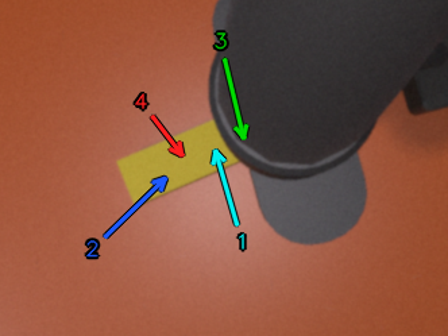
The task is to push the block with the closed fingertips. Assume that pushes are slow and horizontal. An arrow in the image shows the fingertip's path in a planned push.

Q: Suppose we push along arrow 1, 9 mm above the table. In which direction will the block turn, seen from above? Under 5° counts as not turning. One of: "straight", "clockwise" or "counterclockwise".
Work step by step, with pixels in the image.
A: The push goes from (236, 224) to (215, 151).
In the image, it goes mostly up.
The center of mass is at (185, 159).
The push's line passes right of the center of mass.
Pushing up, right of the center of mass, turns it counterclockwise.
Answer: counterclockwise
